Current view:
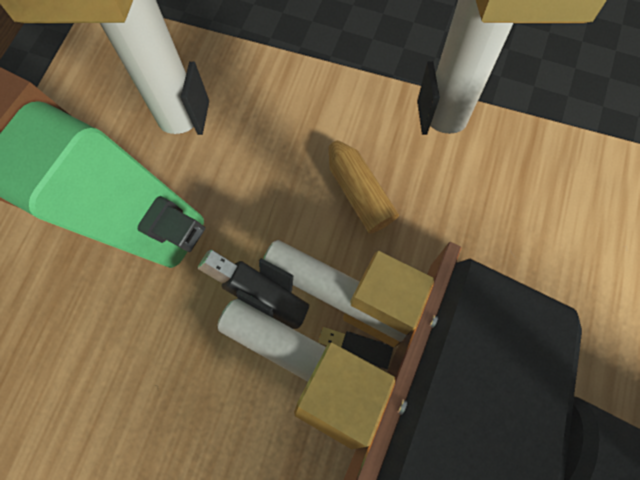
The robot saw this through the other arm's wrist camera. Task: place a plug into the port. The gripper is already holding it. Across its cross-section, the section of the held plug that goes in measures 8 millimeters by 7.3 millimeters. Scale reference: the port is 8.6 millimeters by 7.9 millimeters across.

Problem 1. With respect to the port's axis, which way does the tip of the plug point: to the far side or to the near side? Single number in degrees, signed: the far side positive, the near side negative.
-32
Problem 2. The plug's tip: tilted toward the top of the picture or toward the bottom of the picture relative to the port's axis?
up
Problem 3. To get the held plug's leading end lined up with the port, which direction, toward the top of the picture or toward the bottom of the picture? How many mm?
5.0 mm up
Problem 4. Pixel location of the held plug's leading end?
(204, 257)
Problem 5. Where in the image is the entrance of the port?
(193, 237)
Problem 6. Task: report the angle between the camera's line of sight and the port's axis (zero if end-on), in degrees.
64
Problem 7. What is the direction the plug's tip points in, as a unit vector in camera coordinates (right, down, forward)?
[-0.74, -0.55, -0.39]
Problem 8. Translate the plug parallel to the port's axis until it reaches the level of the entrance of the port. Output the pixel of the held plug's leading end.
(186, 247)
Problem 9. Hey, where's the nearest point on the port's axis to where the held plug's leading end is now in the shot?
(211, 246)
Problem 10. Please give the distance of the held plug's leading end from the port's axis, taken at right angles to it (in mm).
5.0
